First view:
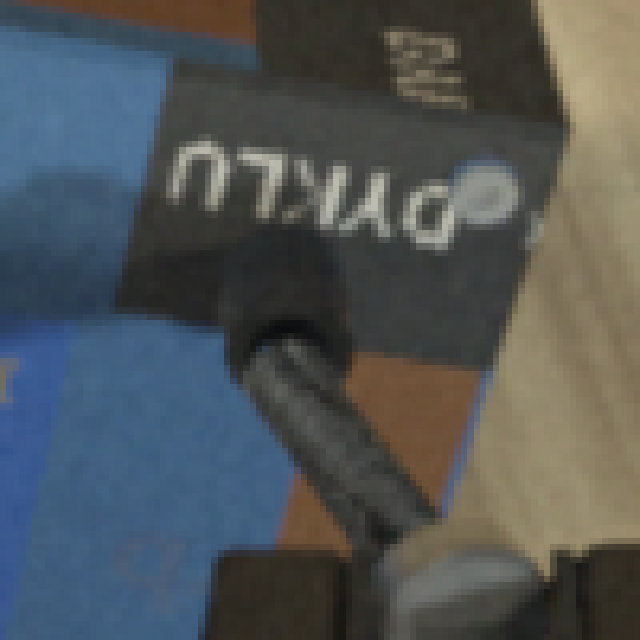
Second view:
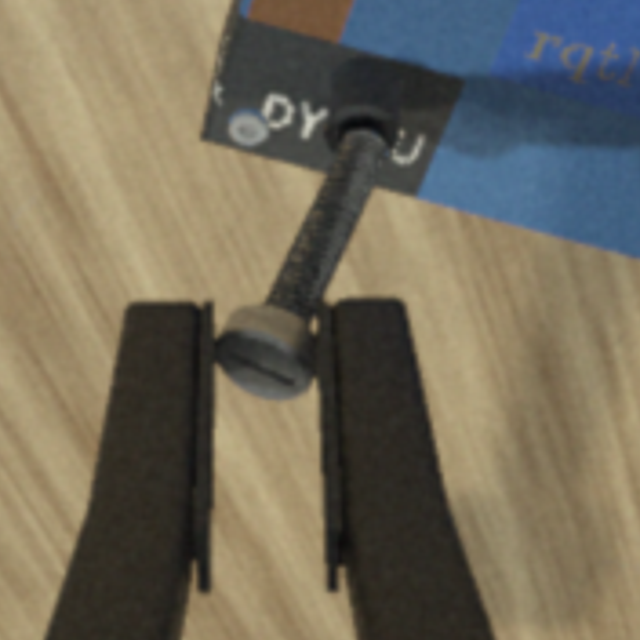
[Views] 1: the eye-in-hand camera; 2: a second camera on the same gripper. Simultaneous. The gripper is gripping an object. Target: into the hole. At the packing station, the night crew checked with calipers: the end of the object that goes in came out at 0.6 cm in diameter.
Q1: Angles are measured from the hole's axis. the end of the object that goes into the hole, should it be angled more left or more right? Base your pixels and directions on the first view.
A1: right

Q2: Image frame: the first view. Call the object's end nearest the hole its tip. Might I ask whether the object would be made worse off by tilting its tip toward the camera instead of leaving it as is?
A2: No
